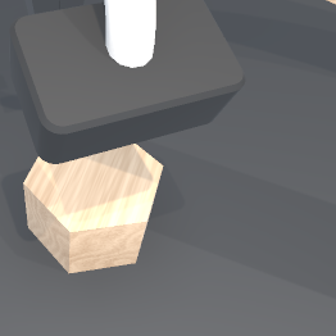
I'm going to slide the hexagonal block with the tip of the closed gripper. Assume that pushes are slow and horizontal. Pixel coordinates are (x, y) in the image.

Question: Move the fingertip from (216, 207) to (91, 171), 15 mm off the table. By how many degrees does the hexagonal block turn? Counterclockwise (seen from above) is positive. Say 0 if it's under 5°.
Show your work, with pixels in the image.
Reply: In the image, it goes mostly left.
The center of mass is at (92, 197). Projected to the push's height, it's at (92, 203).
The push's line passes above the center of mass.
Pushing left, above the center of mass, turns it counterclockwise.
Answer: 39
